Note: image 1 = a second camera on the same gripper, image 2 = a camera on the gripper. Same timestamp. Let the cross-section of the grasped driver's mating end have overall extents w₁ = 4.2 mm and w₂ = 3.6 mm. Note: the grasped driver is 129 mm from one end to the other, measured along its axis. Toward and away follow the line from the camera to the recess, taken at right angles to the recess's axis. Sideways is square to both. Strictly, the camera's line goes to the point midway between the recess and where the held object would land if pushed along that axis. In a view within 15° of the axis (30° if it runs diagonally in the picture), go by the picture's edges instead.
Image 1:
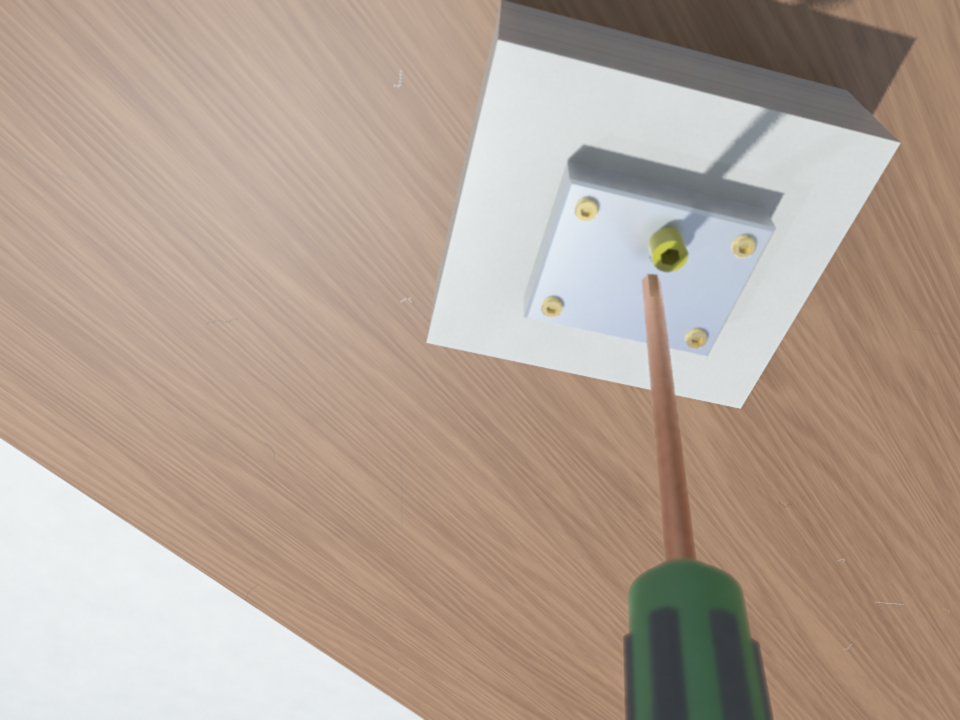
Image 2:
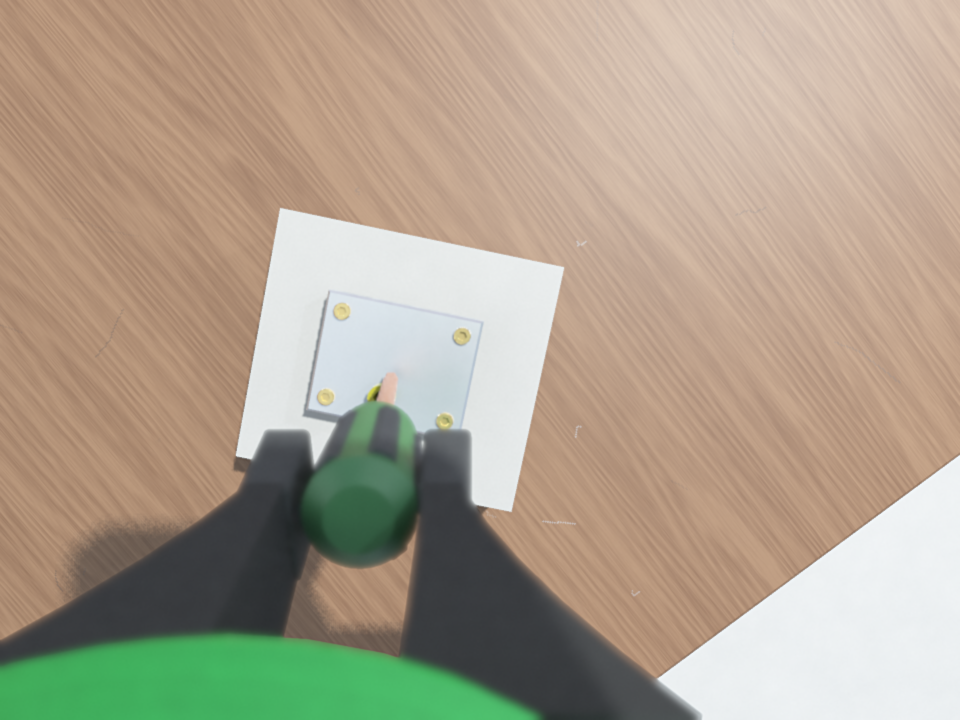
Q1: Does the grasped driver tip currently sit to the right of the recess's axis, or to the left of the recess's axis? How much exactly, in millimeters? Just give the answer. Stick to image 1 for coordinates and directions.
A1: Left, 5.3 mm
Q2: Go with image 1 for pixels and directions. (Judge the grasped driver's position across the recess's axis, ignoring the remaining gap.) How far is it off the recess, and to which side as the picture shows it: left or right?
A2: 5.3 mm to the left
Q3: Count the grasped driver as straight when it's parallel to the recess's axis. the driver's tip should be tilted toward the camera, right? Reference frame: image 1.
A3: yes
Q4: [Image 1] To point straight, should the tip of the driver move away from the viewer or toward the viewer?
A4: toward
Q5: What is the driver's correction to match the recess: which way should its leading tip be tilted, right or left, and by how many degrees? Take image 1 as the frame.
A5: Left, 4 degrees
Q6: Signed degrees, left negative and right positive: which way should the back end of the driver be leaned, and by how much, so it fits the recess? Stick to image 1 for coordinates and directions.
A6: +4°
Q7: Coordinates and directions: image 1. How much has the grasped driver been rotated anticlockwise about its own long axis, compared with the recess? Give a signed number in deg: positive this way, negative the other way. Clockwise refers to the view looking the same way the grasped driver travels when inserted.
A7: 12
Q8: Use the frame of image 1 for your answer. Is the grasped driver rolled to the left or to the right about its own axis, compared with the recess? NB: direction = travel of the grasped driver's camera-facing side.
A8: Left
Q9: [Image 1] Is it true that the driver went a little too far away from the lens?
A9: Yes
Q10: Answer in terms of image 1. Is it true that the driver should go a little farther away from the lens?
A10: No
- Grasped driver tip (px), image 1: [651, 280]
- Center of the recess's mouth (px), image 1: [670, 257]
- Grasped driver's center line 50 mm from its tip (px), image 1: [666, 429]
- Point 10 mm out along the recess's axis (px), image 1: [677, 281]
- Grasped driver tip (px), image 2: [390, 378]
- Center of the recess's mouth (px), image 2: [380, 398]
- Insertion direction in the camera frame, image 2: [0.00, -0.09, 1.00]
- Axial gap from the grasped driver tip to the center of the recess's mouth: 0.3 mm
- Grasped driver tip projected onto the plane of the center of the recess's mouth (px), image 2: [391, 378]
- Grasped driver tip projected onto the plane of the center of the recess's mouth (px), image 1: [650, 279]
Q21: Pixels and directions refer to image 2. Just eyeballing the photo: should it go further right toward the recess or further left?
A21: It should go further left.
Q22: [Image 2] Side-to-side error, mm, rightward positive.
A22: 3.2 mm
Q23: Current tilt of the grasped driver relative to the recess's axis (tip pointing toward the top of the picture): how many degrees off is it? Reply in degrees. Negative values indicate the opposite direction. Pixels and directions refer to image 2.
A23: 1
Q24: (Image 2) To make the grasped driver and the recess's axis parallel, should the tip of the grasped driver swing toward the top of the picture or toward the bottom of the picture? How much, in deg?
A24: Down, 1°
